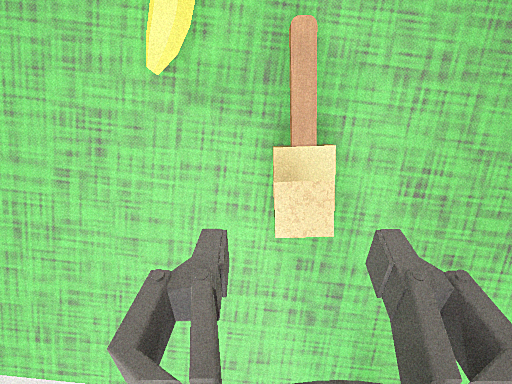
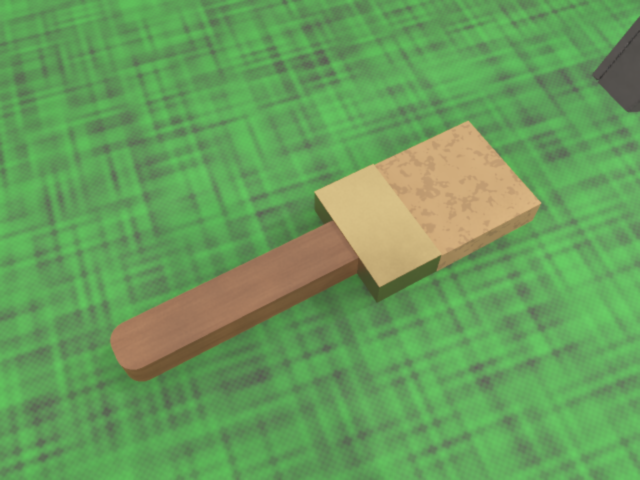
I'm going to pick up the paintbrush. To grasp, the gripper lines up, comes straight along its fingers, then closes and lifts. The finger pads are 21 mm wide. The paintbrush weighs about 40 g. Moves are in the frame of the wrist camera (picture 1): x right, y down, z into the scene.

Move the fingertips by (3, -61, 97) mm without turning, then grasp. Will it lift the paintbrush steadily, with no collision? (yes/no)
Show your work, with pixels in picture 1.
Open fingertips: (243, 140) and (326, 140)
Their height above the table: 12 mm
Way in: a finger hits the paintbrush at (335, 155).
Answer: no

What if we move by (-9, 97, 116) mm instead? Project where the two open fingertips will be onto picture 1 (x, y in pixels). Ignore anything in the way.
(229, 344) and (307, 344)

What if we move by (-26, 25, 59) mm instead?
(194, 270) and (294, 271)
